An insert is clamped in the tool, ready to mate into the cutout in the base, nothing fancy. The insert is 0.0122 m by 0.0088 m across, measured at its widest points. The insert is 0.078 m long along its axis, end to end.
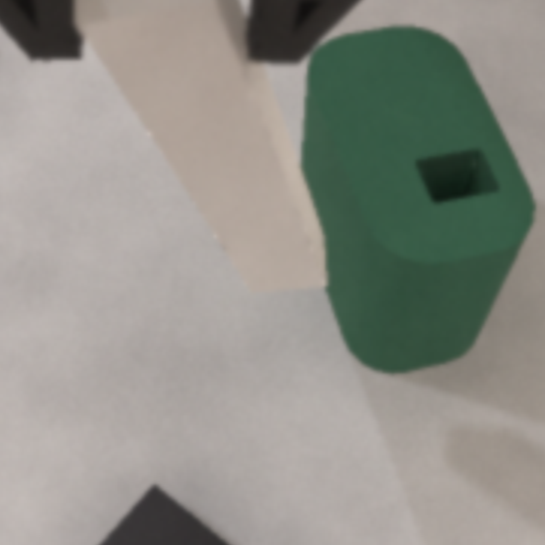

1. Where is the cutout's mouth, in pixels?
(457, 175)
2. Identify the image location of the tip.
(286, 263)
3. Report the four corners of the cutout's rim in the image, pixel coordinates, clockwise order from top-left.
(413, 160), (481, 147), (501, 191), (432, 204)
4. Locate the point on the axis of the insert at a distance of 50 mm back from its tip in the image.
(216, 117)
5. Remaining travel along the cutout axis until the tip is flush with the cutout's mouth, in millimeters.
3 mm
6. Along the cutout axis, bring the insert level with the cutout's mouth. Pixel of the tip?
(286, 272)
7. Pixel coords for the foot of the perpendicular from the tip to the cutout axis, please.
(460, 165)
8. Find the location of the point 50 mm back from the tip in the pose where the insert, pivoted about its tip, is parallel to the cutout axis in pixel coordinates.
(298, 52)
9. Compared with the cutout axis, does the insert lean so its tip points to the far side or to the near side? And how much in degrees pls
Far side, 12°
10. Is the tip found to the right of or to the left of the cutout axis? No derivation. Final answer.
Left
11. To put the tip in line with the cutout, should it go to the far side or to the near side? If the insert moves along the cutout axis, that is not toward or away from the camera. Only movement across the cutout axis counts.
Far side
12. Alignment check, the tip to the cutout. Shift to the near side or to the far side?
Far side
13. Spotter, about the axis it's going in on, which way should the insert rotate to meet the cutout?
Counterclockwise
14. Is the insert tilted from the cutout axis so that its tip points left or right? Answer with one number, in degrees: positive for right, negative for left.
+8
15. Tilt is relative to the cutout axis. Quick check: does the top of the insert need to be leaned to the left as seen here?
No.
